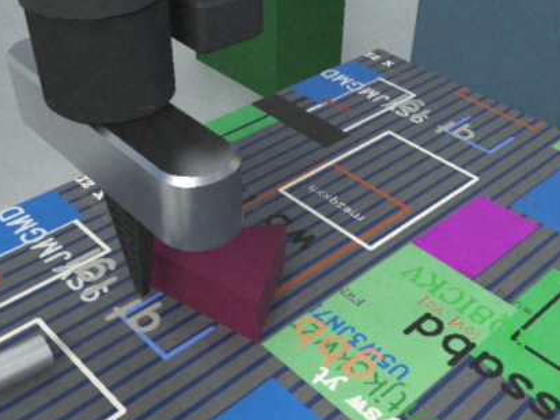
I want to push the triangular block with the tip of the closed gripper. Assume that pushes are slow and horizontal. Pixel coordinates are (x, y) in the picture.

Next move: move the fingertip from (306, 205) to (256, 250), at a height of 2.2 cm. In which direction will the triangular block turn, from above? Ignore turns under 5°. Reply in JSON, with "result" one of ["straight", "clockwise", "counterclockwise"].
{"result": "clockwise"}
